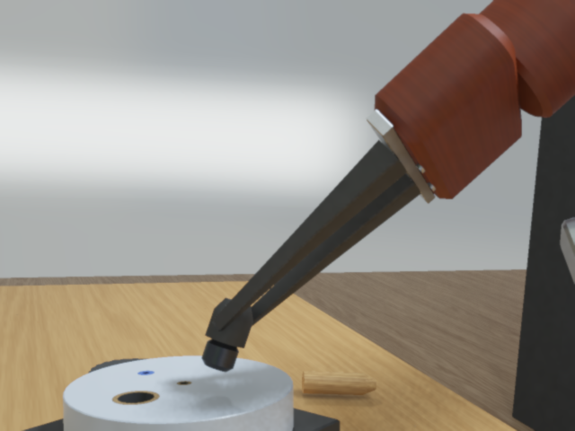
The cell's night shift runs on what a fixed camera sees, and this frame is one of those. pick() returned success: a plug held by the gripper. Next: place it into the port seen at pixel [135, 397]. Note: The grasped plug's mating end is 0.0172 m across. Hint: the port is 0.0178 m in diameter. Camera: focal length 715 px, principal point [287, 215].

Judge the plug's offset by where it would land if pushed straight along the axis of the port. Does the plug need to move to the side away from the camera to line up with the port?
No

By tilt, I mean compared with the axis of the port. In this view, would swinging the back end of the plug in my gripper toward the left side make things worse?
No

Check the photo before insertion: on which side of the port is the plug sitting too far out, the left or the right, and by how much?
The right, 39 mm

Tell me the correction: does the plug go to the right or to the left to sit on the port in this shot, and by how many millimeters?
To the left, 39 millimeters

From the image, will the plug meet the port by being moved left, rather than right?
Yes

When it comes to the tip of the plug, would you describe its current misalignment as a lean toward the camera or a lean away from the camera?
Toward

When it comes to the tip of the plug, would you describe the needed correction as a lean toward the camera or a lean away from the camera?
Away

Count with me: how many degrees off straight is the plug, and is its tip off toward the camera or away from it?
6.3 degrees, toward the camera.
